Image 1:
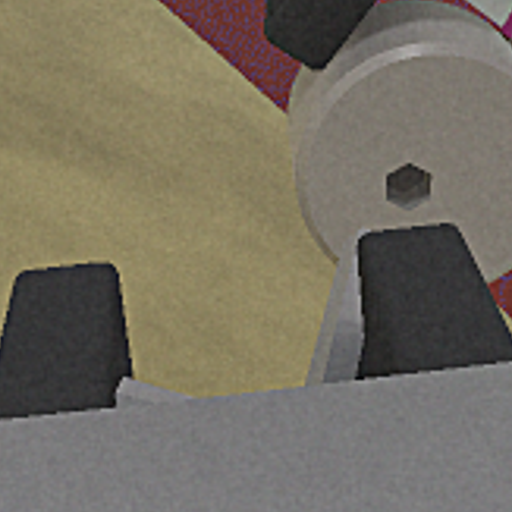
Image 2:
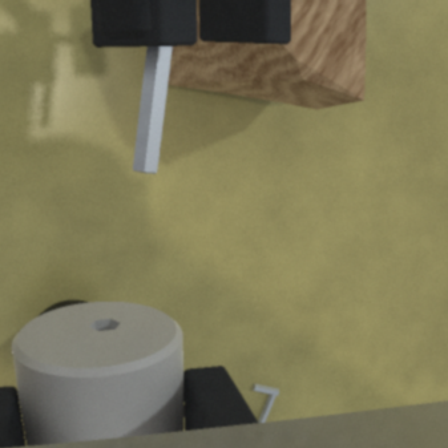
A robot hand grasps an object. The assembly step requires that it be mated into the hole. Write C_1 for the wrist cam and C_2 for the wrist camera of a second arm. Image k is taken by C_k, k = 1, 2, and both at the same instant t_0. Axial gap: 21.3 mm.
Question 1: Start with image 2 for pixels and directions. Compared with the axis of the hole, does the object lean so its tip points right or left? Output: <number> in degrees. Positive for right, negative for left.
-9
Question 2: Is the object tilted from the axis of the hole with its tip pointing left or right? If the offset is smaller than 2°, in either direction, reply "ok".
Left
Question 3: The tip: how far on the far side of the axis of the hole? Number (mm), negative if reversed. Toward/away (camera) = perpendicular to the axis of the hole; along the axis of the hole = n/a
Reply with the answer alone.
+0.8
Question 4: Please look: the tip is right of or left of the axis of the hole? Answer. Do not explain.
Right
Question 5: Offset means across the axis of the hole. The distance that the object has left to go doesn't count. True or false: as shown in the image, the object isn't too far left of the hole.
True
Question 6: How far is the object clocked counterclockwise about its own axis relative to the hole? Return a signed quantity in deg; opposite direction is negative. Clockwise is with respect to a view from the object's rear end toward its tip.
+15
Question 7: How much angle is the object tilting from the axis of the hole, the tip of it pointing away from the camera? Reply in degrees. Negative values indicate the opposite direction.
-5
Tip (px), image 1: (367, 249)
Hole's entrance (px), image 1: (408, 187)
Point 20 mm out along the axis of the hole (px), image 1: (440, 282)
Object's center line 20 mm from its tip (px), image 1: (340, 367)
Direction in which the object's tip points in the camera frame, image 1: [0.10, -0.38, 0.92]
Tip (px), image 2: (144, 172)
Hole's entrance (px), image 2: (104, 324)
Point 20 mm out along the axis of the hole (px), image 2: (95, 185)
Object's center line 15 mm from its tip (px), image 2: (158, 60)
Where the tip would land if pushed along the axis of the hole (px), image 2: (151, 319)
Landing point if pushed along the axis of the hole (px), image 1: (343, 151)
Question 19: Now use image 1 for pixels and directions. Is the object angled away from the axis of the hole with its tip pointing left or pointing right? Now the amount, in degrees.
Right, 9°
